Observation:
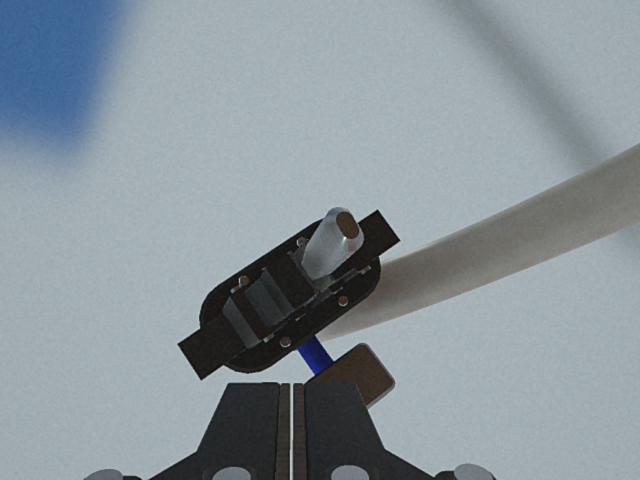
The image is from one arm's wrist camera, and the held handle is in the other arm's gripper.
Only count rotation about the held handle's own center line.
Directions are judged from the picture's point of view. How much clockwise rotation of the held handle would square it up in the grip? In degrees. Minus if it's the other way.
-6
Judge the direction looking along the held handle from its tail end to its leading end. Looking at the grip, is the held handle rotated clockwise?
No
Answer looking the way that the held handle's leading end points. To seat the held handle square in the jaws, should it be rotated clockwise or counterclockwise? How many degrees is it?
Clockwise, 6 degrees
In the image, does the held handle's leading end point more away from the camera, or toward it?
Toward
